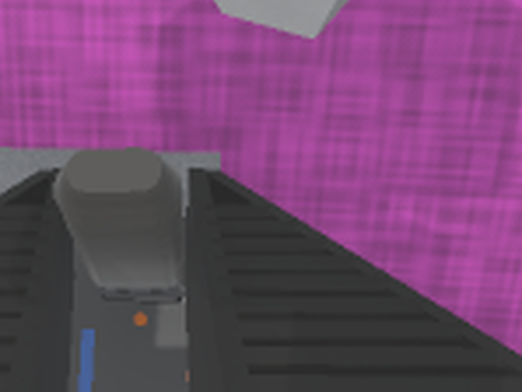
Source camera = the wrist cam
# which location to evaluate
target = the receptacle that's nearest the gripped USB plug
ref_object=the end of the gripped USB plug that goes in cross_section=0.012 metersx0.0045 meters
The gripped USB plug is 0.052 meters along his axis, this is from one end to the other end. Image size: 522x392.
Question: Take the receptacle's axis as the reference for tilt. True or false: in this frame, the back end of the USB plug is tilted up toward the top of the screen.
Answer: True
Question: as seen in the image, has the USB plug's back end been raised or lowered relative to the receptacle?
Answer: it's been raised.
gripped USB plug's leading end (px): [142, 285]
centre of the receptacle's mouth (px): [142, 285]
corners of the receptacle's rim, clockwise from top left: [103, 267], [183, 270], [182, 303], [101, 300]
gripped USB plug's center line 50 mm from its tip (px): [115, 177]
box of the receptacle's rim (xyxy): [101, 267, 183, 303]
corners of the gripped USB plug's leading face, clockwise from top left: [104, 271], [180, 271], [180, 298], [104, 299]
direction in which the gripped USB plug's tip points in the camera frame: [0.10, 0.32, 0.94]
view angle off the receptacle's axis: 6.0°
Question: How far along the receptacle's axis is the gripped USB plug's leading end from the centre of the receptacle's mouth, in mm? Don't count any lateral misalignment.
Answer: Unclear from nearly end-on: probably 0 to 7 mm. A look from the side would settle it.
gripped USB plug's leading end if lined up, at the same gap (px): [142, 285]
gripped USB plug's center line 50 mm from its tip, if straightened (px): [114, 245]
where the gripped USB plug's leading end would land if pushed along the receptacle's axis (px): [142, 285]
